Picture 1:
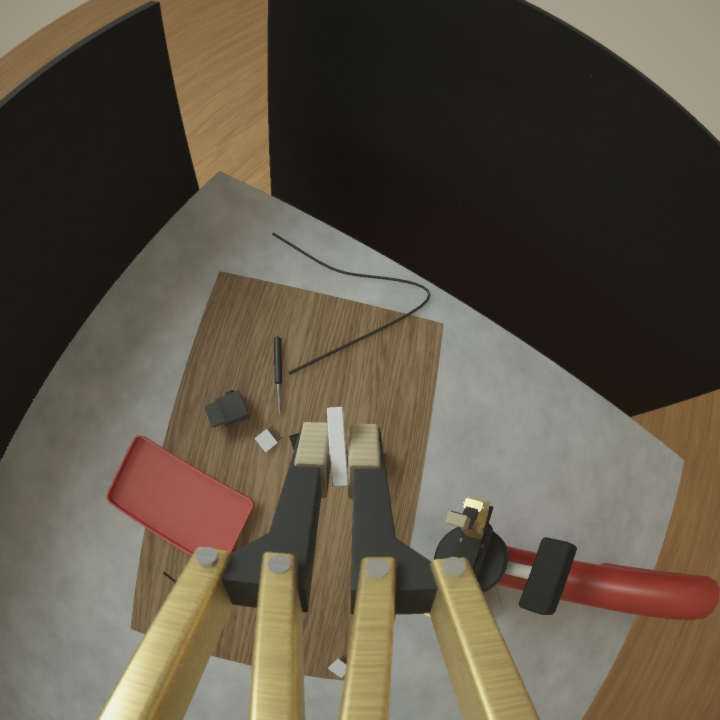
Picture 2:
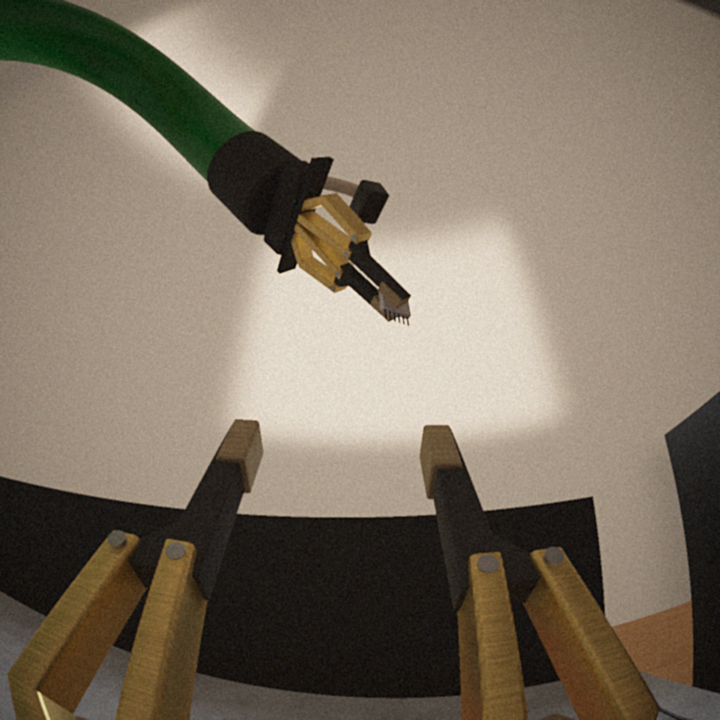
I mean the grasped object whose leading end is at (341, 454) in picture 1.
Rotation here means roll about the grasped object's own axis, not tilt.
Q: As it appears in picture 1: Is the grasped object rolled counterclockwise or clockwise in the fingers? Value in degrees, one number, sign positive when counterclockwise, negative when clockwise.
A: 5.6
